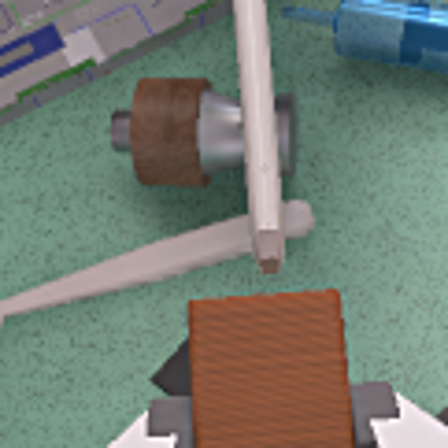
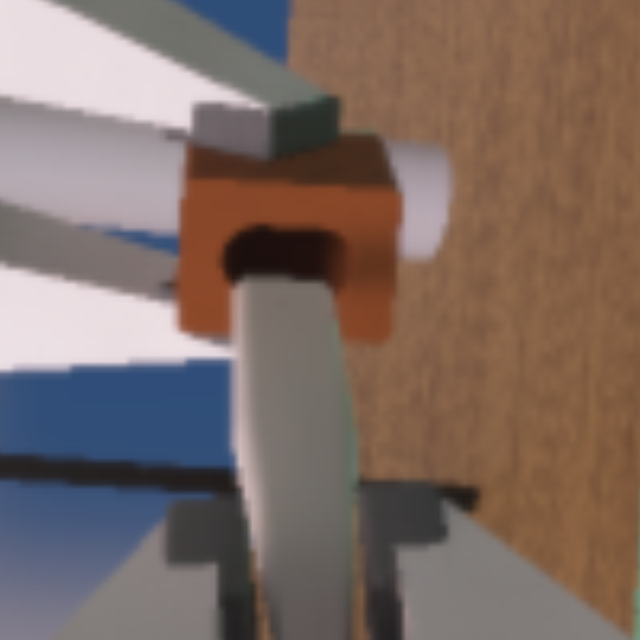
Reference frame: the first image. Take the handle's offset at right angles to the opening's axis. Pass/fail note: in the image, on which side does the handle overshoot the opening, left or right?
Right
